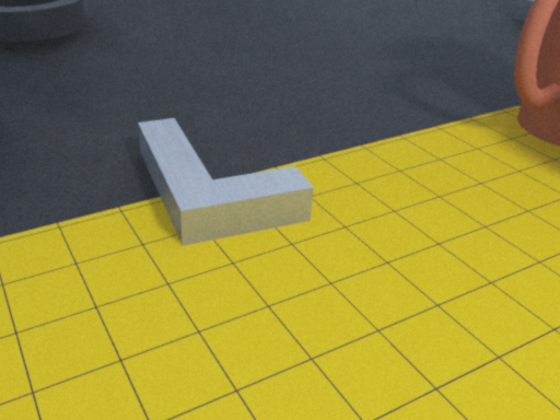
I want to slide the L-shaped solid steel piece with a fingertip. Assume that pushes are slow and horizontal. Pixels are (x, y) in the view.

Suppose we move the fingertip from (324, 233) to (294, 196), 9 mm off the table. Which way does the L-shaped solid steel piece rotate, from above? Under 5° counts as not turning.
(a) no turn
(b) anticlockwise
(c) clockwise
b
